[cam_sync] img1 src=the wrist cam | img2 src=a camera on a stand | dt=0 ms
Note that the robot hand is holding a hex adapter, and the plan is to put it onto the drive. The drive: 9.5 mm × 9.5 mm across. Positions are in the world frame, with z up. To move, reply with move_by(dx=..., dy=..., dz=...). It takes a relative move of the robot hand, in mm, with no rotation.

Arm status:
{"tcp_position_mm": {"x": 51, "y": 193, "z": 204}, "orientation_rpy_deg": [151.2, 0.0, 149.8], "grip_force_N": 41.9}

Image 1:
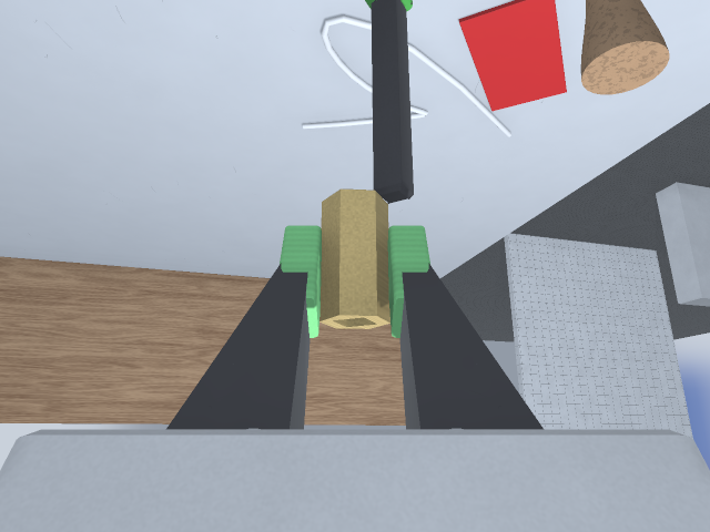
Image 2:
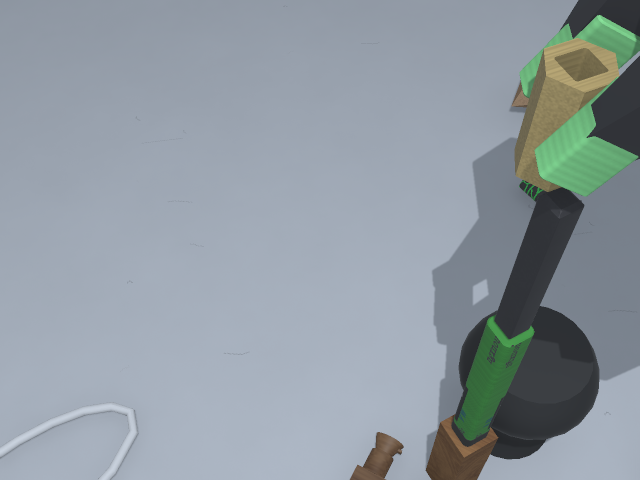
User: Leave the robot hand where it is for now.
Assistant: move_by(dx=0, dy=0, dz=0)
